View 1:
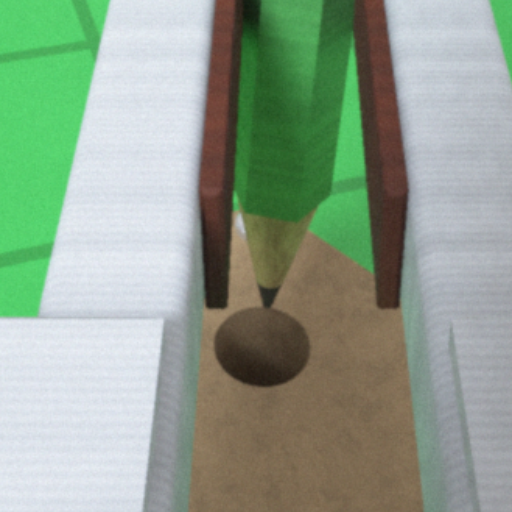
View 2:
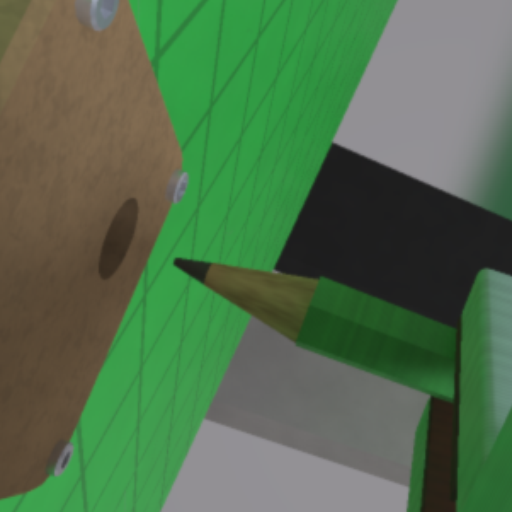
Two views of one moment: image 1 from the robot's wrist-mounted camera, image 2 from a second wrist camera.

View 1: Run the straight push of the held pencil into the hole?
Yes. It's lined up and straight, so slide it straight in.
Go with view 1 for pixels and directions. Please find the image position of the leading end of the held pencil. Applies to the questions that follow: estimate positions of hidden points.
(267,304)
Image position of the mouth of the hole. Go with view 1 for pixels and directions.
(262,345)
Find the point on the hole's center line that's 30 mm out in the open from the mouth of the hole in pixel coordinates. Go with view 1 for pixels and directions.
(281,151)
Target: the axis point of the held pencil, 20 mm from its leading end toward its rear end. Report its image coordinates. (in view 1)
(280,172)
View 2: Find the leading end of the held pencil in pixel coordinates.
(174,261)
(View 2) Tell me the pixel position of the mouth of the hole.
(119,238)
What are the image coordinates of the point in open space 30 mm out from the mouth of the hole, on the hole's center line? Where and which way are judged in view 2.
(340,322)
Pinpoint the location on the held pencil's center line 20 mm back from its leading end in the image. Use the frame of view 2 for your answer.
(320,316)
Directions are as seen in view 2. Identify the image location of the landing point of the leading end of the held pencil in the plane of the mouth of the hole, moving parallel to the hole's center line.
(118,239)
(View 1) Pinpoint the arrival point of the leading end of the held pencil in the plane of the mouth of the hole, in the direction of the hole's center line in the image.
(263,346)
